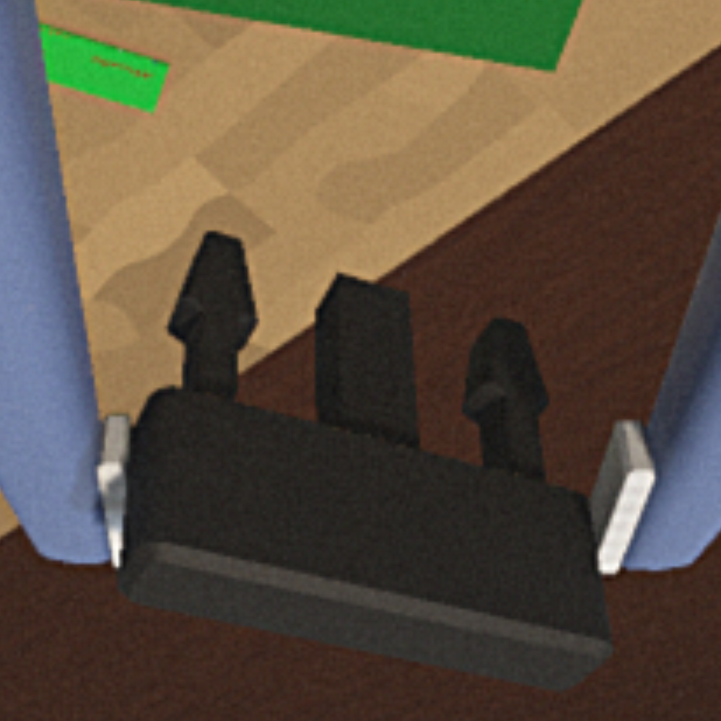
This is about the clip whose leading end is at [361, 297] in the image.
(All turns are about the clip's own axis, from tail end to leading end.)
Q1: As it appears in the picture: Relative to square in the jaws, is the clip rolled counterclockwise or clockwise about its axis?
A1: Clockwise

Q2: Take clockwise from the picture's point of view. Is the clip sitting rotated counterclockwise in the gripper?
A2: No

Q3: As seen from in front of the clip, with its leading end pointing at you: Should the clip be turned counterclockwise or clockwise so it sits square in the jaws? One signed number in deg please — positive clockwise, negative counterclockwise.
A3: 21

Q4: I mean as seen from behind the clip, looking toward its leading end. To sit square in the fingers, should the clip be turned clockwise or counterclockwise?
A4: Counterclockwise
